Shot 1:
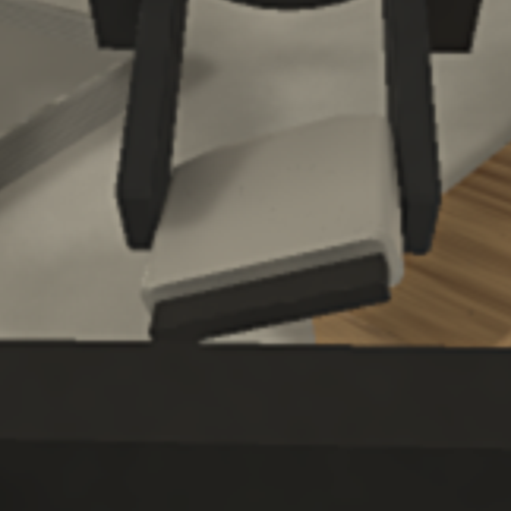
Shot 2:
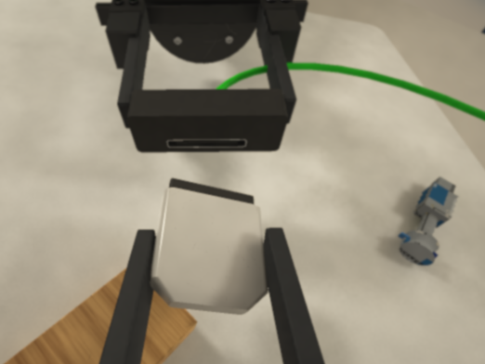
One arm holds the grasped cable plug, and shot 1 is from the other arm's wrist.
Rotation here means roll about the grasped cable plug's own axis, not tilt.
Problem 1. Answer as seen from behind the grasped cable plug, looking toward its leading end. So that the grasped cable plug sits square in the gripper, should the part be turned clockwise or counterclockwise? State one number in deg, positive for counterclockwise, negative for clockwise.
+18
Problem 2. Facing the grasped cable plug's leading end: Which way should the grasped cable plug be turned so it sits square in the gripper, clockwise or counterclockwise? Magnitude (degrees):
18 deg clockwise
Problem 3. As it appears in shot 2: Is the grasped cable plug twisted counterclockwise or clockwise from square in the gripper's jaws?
Clockwise
